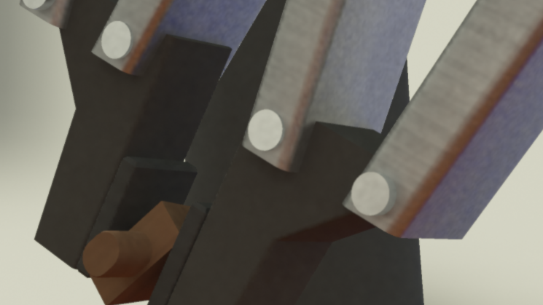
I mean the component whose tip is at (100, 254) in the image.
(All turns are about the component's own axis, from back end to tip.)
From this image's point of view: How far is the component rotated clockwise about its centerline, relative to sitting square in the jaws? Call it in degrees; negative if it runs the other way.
26

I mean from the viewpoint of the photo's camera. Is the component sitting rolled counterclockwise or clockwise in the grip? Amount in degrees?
clockwise, 26°
